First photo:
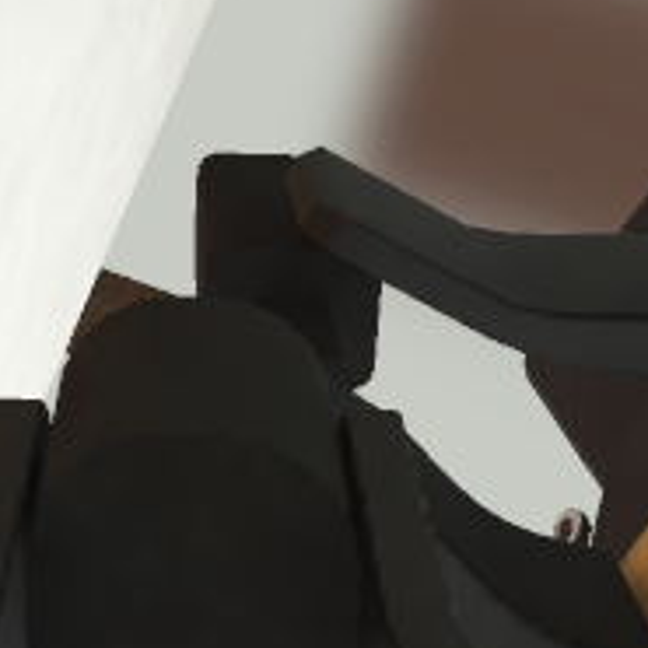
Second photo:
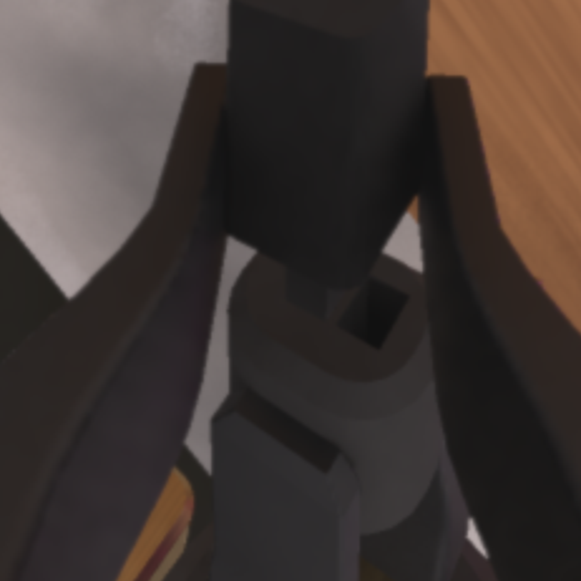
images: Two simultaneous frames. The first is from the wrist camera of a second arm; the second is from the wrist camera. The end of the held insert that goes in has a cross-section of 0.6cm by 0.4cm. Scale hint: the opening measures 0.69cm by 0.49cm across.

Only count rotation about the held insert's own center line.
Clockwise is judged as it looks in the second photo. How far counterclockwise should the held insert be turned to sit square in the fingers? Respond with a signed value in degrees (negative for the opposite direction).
28
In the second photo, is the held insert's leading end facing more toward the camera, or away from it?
away
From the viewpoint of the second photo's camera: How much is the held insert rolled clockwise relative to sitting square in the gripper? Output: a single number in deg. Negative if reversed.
28
